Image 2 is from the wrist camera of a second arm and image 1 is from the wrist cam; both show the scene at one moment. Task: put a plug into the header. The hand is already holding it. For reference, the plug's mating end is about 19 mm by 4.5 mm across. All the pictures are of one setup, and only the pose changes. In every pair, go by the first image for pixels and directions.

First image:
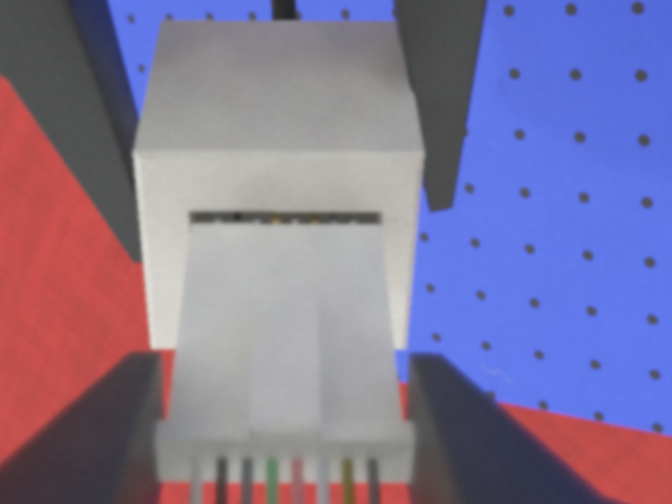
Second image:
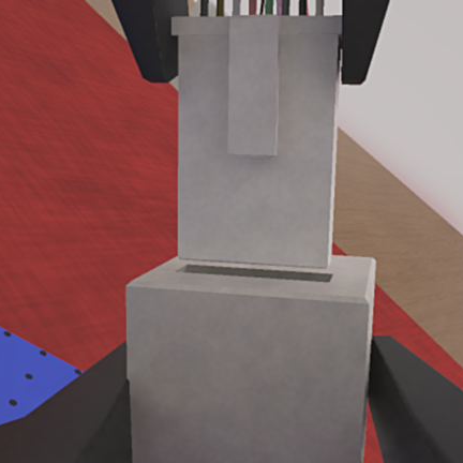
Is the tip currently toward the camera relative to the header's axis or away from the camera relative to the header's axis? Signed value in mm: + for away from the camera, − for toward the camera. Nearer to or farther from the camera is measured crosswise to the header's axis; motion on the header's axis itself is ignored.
0.0
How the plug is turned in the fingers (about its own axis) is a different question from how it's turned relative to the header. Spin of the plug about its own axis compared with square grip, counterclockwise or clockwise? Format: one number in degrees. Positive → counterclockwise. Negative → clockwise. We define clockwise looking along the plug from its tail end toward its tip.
0

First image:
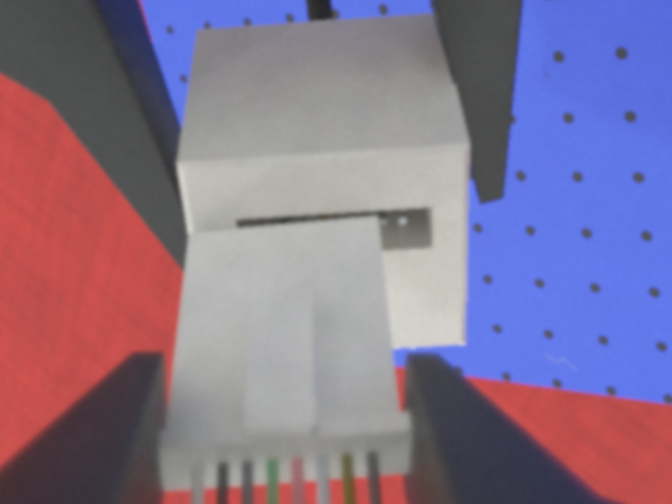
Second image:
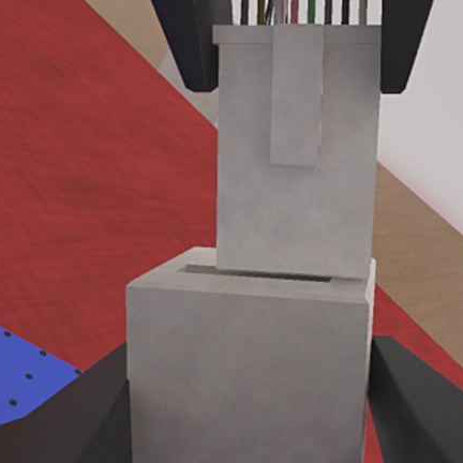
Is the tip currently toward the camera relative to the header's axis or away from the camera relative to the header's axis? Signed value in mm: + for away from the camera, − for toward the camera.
0.3
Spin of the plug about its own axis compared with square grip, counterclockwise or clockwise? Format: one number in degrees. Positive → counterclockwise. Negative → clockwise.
7

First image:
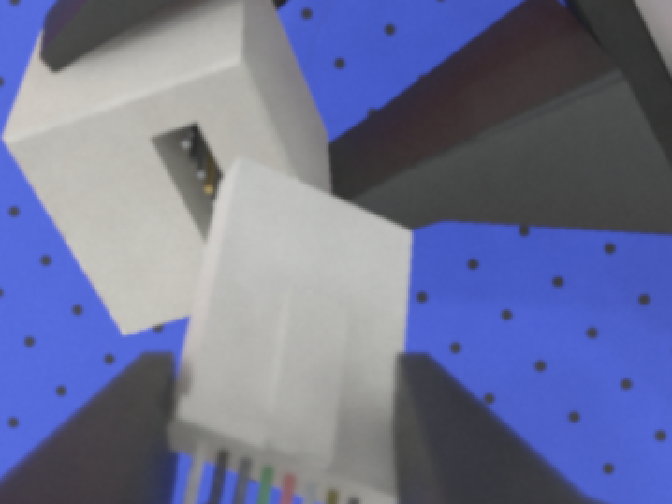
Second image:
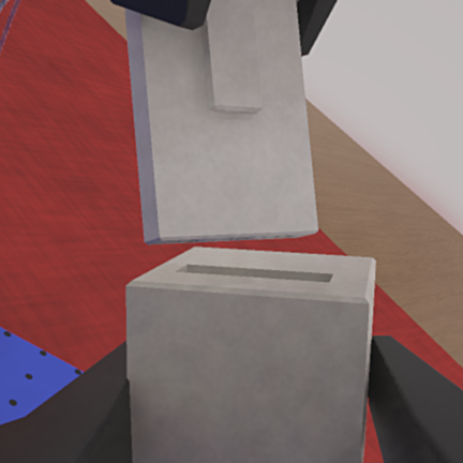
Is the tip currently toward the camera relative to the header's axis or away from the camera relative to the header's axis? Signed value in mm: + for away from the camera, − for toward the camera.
-4.5
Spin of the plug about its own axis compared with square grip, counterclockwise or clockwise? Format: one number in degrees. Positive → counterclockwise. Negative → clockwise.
-27
